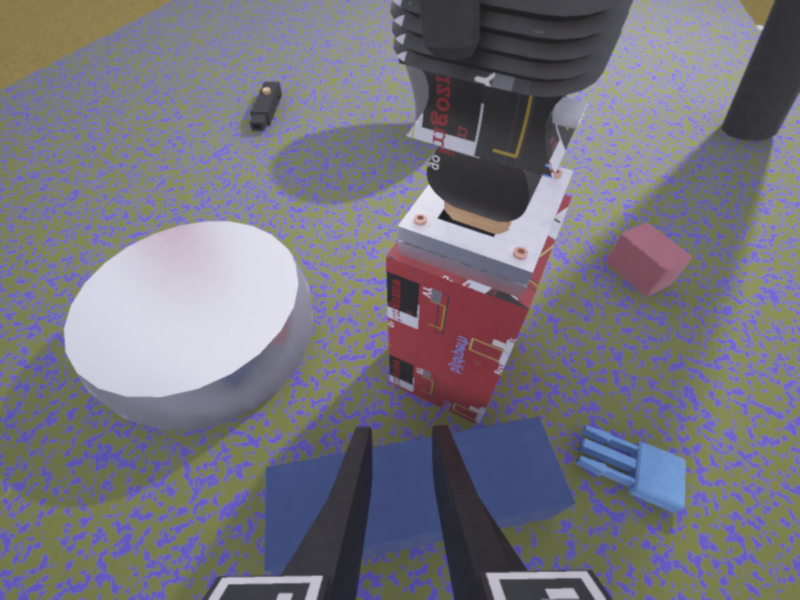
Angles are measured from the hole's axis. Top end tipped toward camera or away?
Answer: toward
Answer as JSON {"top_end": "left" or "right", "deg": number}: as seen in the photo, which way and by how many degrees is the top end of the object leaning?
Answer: {"top_end": "left", "deg": 2}
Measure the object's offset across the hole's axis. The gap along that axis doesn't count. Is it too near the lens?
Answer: Yes
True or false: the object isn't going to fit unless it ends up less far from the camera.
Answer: False
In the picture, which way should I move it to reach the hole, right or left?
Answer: left
